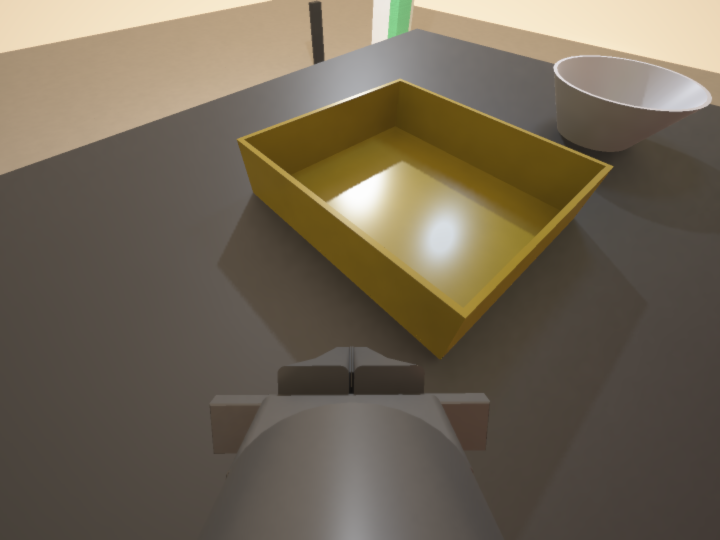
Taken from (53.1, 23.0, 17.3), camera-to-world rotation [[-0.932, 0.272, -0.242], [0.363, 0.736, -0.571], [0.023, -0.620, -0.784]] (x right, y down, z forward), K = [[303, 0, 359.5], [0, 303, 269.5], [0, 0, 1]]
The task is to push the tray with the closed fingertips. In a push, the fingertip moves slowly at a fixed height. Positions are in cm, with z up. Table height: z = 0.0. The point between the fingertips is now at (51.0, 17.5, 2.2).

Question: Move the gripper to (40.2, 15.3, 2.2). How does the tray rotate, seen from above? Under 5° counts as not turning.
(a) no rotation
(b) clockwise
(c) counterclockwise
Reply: c

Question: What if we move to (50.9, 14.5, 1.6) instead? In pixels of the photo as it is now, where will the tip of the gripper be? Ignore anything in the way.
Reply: (336, 317)

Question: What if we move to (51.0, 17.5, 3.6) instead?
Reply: (351, 349)

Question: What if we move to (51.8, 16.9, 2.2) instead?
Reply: (333, 356)

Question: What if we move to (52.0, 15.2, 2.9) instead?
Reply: (319, 323)

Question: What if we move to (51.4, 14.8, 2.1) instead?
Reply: (329, 320)
